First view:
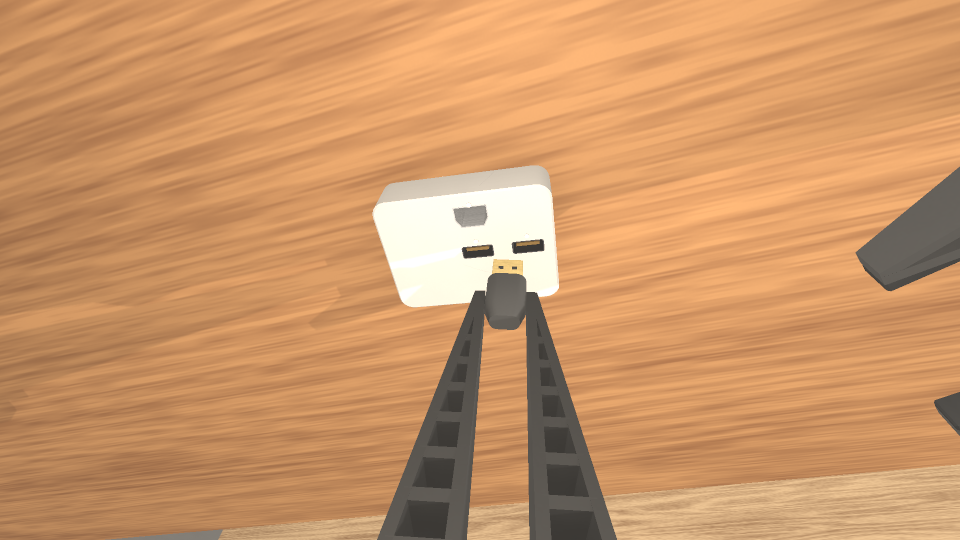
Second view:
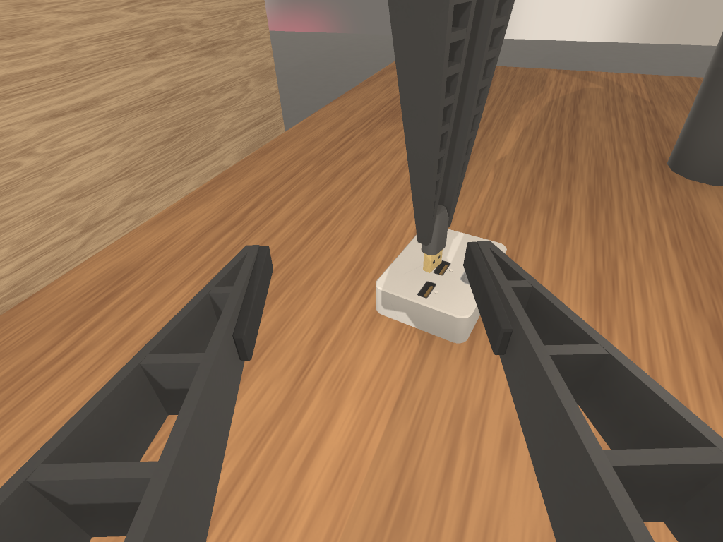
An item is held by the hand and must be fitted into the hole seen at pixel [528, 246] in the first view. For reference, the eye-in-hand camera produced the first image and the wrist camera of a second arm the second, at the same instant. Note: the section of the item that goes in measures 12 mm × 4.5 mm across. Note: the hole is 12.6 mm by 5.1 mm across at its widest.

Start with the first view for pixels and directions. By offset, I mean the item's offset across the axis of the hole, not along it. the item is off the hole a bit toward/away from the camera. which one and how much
away, 2.2 mm
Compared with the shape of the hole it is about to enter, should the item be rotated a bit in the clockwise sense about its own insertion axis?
No
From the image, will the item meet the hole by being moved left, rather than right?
No
